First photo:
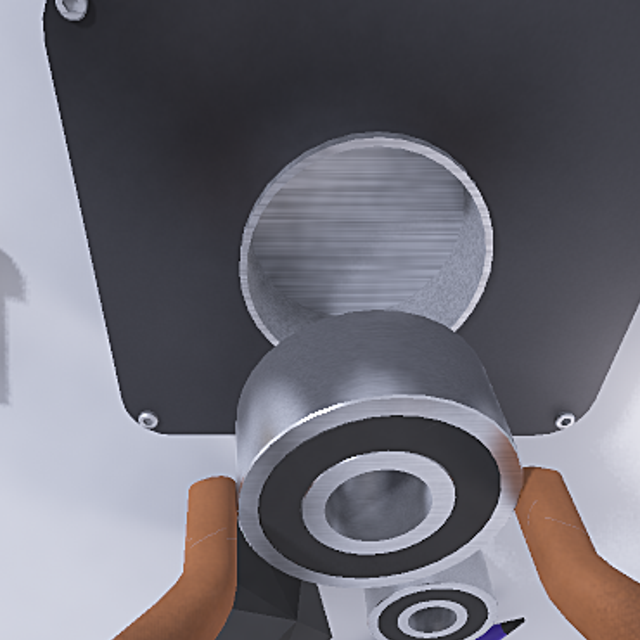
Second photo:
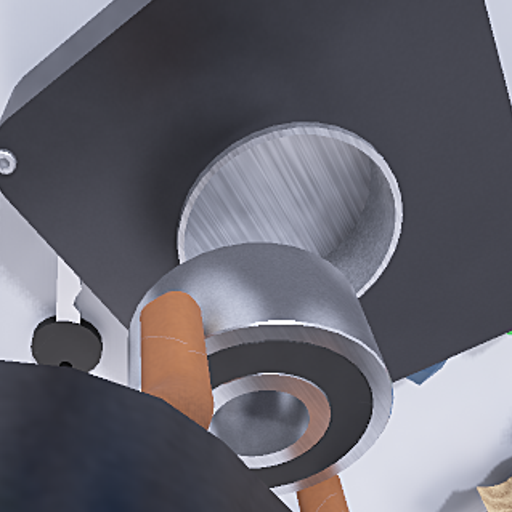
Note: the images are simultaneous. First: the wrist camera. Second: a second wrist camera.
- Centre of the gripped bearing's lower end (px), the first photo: [361, 420]
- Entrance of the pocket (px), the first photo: [364, 272]
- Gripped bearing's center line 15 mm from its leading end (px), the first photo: [373, 480]
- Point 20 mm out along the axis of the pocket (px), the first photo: [375, 331]
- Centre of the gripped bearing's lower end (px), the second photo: [243, 344]
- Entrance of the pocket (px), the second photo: [288, 241]
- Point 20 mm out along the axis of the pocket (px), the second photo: [304, 294]
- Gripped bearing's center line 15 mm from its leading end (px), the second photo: [254, 400]
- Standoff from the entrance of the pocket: 2.7 cm
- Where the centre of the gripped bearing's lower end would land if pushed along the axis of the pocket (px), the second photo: [230, 266]
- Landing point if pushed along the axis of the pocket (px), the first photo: [349, 333]
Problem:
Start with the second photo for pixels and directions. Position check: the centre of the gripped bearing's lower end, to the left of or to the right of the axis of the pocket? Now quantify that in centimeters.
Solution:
1.3 cm left
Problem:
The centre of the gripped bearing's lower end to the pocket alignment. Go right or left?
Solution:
Right
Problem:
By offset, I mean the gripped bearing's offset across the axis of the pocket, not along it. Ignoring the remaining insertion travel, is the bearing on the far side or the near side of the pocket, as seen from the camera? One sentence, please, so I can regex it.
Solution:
It is on the far side.
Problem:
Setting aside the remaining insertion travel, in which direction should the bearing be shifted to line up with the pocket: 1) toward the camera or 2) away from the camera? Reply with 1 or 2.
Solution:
1
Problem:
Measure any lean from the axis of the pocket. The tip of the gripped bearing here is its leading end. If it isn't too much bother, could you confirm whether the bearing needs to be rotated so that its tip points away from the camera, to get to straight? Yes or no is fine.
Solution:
Yes
